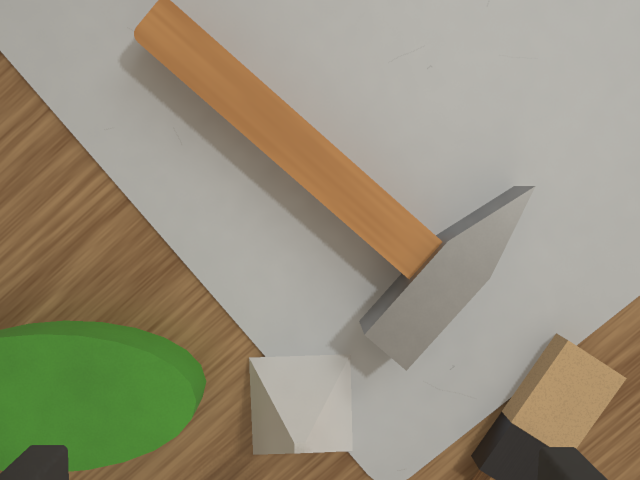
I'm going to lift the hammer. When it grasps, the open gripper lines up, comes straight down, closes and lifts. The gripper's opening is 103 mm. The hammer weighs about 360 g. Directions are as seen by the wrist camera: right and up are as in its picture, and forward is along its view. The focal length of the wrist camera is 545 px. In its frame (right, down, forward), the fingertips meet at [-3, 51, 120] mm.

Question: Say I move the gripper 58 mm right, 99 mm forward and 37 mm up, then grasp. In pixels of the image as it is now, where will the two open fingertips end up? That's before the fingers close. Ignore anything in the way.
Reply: [327, 274] and [581, 277]

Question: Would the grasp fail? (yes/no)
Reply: yes
